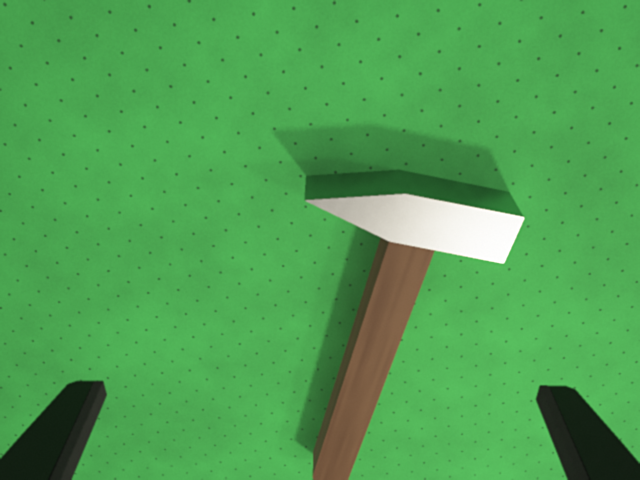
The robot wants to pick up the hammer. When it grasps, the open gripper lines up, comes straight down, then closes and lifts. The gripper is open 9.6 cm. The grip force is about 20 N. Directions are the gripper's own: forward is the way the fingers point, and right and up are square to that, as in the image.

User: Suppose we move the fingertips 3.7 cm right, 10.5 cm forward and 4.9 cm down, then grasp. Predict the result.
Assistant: The fingers miss it, and close on air.
